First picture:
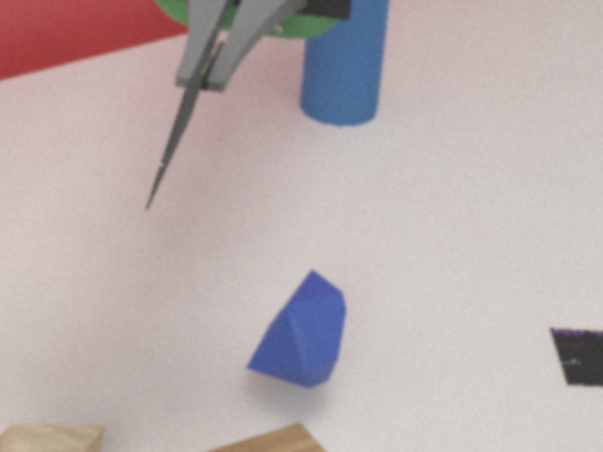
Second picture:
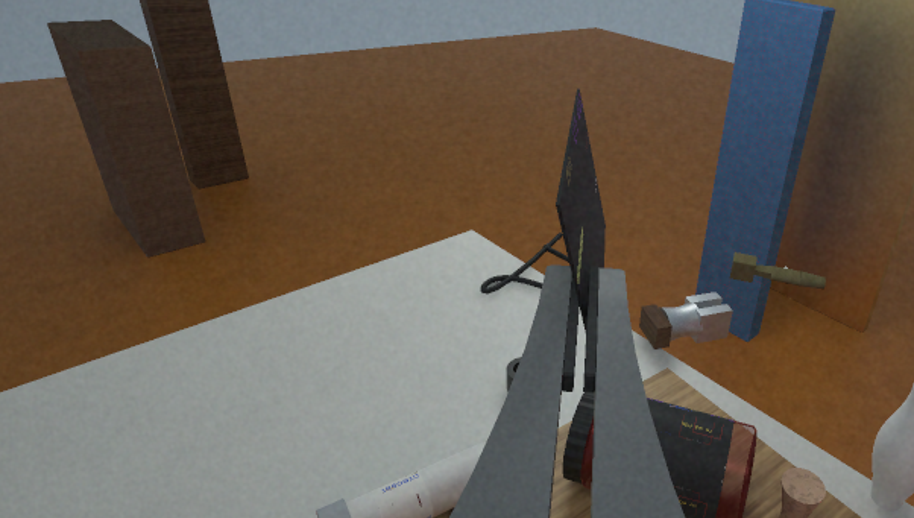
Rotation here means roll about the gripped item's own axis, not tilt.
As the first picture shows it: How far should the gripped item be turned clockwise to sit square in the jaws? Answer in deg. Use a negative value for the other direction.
-13

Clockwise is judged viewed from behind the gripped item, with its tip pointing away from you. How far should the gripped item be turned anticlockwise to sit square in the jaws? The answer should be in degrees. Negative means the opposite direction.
-13
